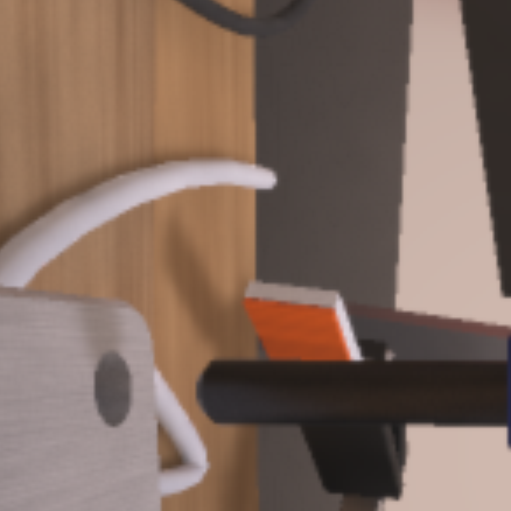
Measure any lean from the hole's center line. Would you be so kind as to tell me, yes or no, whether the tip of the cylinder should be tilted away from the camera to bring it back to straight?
No
